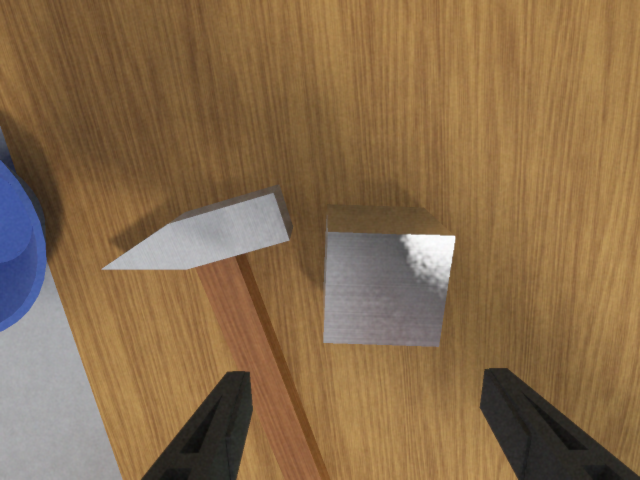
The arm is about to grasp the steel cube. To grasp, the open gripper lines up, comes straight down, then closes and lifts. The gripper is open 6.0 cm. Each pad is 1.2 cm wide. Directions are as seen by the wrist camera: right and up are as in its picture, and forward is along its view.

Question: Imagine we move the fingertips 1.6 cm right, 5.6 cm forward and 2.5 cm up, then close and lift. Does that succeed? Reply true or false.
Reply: true
